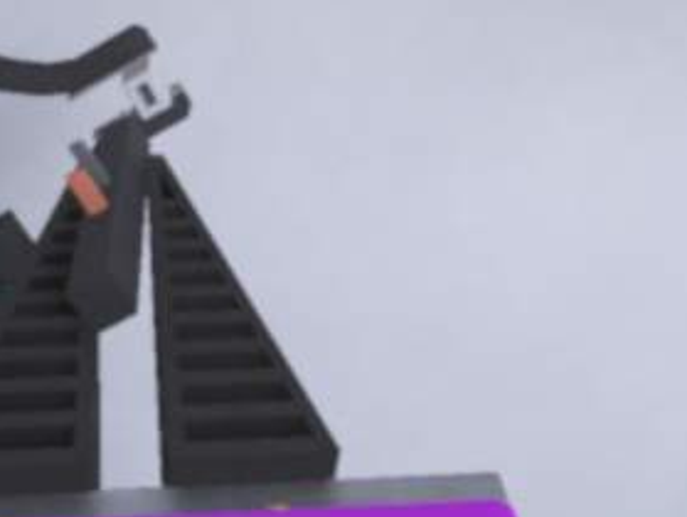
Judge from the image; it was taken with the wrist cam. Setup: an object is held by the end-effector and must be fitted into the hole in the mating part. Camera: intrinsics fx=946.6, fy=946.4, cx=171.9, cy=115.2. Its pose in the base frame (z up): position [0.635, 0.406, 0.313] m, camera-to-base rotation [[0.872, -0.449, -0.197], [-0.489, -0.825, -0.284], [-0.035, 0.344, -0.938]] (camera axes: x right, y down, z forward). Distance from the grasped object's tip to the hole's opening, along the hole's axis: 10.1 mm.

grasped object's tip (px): x=128, y=119
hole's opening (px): x=146, y=95
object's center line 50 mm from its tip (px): x=113, y=226
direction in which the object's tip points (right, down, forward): [0.01, -0.34, 0.94]
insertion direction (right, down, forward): [-0.03, -0.32, 0.95]
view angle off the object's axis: 20°
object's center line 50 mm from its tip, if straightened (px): x=123, y=221
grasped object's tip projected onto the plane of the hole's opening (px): x=129, y=104

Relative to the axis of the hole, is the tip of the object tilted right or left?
right

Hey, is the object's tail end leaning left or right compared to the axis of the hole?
left

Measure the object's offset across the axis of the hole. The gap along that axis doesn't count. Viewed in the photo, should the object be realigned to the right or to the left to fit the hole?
Right

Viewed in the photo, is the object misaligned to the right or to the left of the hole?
Left

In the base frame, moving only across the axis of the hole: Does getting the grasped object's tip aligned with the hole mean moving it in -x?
no

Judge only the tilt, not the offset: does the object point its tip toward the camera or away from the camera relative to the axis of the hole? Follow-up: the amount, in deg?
toward, 1°

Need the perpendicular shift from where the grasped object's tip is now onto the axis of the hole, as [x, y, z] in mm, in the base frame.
[4.2, 0.0, -0.3]

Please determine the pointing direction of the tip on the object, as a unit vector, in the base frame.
[-0.03, 0.01, -1.00]

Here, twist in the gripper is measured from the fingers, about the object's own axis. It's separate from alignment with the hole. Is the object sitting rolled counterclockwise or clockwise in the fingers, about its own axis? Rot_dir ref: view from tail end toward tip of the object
counterclockwise

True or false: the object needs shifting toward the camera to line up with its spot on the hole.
True

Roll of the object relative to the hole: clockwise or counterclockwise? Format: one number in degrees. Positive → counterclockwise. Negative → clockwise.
2
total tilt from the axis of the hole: 2°
